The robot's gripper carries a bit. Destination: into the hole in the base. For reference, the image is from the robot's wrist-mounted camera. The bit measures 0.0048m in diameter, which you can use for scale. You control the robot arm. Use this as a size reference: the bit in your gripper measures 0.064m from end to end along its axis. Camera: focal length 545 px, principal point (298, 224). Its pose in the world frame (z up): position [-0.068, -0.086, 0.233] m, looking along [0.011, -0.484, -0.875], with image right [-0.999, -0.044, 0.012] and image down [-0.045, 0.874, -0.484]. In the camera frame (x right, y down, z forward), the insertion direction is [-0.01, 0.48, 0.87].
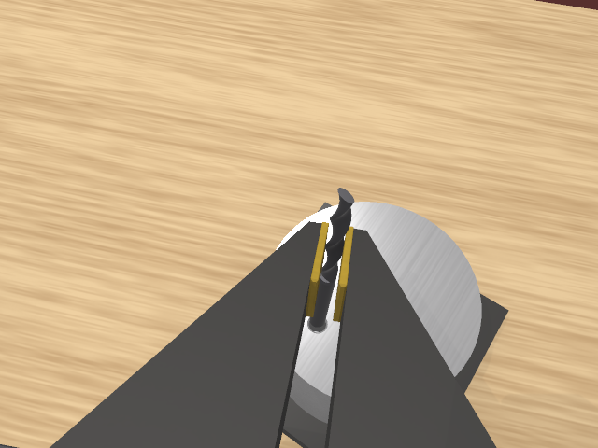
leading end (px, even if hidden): (317, 320)
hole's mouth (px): (317, 323)
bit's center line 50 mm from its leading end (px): (337, 232)
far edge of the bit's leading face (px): (317, 314)
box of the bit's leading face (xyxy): [311, 314, 323, 326]
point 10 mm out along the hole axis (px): (318, 312)
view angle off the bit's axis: 24 degrees
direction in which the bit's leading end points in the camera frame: [-0.06, 0.55, 0.83]
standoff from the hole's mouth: 4.3 mm
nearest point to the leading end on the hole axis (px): (318, 319)
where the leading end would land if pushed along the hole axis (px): (316, 325)
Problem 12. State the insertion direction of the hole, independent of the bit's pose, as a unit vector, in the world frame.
[0.00, 0.00, -1.00]
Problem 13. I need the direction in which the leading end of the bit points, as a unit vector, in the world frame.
[0.05, 0.08, -1.00]
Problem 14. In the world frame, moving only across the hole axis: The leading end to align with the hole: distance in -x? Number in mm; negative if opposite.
0.3
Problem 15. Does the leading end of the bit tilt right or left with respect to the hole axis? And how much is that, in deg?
left, 2 degrees
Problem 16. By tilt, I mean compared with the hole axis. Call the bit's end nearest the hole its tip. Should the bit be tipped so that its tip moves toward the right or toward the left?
Its tip should move toward the right.
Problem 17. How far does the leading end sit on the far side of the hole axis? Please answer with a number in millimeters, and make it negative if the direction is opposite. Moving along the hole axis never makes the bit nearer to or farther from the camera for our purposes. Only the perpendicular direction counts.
-0.5
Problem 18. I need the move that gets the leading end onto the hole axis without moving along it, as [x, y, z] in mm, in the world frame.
[-0.3, -0.5, 0.0]
